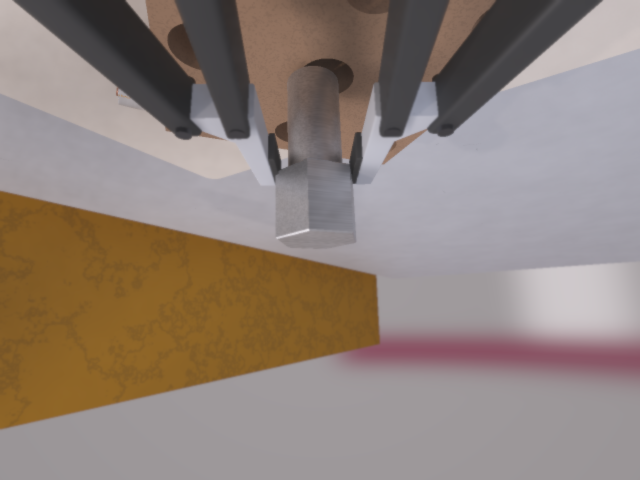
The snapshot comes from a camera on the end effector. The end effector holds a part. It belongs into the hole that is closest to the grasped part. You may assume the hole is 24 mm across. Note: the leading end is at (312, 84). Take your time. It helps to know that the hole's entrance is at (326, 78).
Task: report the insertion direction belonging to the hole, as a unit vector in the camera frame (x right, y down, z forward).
[-0.02, -0.98, 0.21]
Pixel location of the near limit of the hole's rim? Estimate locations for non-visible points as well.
(326, 58)
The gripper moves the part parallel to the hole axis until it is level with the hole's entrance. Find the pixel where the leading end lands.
(312, 78)
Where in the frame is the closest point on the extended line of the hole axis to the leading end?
(326, 84)
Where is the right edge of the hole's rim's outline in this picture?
(353, 78)
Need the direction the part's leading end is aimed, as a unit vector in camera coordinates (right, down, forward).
[-0.03, -0.97, 0.23]
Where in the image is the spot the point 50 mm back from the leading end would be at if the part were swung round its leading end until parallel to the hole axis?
(314, 193)
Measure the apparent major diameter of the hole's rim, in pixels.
55 px
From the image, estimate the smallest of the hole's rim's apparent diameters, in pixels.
38 px
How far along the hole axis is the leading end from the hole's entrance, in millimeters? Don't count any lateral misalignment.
2.9 mm
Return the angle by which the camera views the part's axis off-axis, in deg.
52°
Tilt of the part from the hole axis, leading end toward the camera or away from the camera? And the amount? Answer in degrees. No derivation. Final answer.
Away, 1°
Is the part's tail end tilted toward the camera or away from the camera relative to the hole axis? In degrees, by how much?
Toward, 1°
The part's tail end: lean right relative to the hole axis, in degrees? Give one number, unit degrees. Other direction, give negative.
+1
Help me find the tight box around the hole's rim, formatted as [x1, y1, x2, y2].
[298, 58, 353, 96]
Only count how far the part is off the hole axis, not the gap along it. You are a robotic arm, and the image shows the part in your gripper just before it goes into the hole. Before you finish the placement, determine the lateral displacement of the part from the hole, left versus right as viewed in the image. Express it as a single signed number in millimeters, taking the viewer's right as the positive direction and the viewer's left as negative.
-5.9 mm
